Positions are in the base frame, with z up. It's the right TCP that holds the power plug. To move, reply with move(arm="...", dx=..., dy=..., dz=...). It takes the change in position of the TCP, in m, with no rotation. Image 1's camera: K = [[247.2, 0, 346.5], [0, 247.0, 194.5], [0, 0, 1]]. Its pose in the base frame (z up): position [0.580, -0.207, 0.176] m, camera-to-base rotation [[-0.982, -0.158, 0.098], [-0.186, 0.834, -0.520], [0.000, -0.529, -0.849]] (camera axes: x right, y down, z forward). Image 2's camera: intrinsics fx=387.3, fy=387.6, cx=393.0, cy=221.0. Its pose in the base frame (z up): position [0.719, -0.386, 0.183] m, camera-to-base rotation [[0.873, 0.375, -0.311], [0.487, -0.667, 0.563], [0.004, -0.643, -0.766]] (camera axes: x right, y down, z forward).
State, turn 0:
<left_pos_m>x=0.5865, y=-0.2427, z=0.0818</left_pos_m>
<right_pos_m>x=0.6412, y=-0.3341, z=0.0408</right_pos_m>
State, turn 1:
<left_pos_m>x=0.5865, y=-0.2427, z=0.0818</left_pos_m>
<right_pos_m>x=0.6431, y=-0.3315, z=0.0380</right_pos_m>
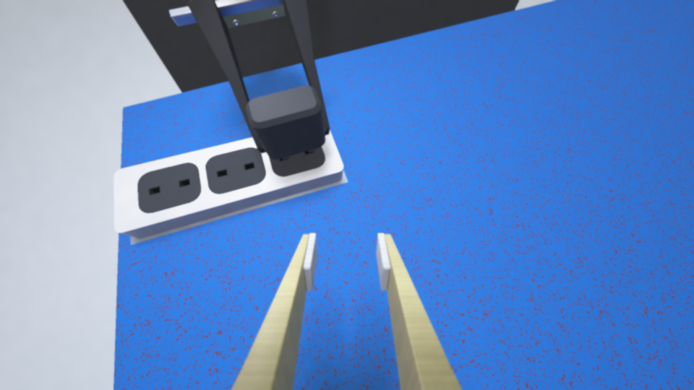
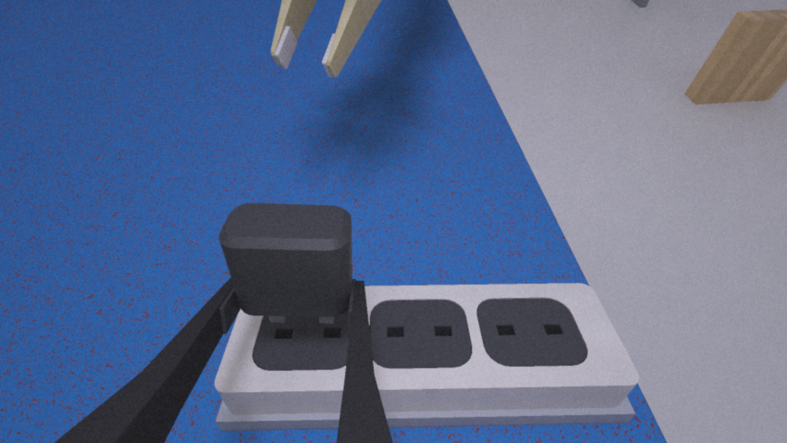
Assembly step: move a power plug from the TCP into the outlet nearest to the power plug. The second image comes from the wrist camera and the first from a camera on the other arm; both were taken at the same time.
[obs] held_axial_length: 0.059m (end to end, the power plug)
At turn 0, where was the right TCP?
x=0.6412, y=-0.3341, z=0.0408
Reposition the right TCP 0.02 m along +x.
move(arm="right", dx=0.0200, dy=0.0000, dz=0.0000)
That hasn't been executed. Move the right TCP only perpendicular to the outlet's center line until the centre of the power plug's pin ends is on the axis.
move(arm="right", dx=0.0035, dy=-0.0017, dz=0.0006)
